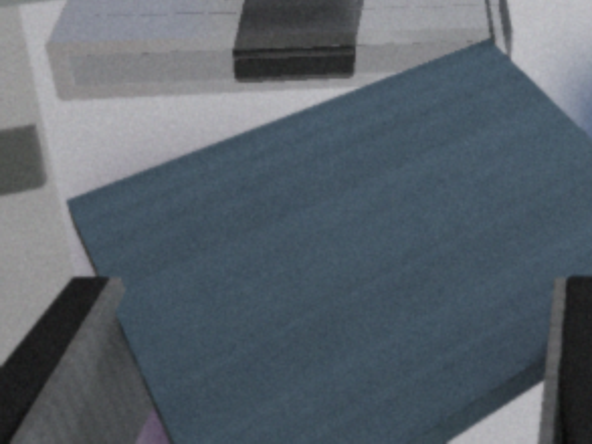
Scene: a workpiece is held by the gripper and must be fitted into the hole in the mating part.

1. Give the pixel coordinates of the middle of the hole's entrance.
(293, 62)
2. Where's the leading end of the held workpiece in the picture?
(305, 120)
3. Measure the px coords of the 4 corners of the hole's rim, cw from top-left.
(67, 56), (495, 40), (494, 67), (74, 86)
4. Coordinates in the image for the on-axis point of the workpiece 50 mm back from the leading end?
(469, 343)
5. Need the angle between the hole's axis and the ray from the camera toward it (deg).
37°
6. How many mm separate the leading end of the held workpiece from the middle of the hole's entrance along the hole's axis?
16.4 mm
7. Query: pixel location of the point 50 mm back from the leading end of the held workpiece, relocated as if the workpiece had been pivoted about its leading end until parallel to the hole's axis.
(274, 394)
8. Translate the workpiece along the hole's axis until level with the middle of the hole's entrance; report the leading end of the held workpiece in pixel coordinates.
(312, 58)
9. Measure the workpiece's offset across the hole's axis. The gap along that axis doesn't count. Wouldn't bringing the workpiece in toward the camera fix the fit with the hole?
No
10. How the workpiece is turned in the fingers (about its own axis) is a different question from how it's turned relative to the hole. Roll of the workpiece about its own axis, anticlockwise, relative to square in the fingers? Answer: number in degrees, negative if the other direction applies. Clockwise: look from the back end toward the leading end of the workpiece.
-9
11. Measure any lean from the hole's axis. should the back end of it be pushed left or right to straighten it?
left
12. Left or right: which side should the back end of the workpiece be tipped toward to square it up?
Left
